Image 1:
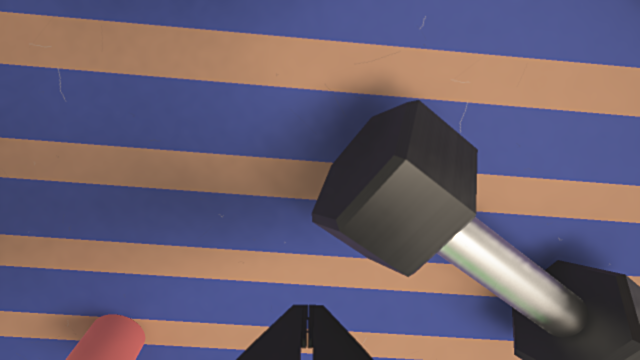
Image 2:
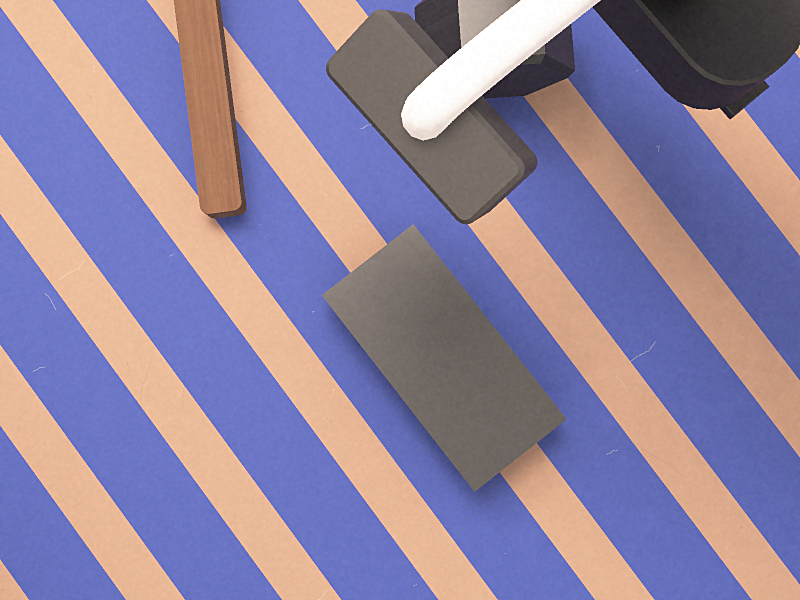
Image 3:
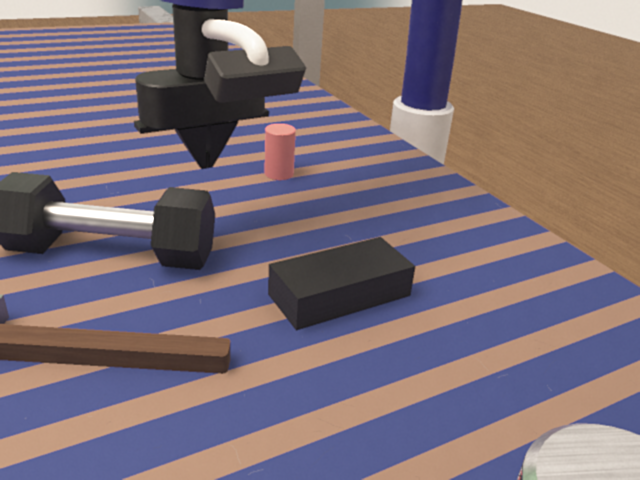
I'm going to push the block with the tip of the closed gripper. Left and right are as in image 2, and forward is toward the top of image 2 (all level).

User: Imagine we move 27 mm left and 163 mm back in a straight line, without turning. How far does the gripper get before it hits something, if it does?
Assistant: All the way
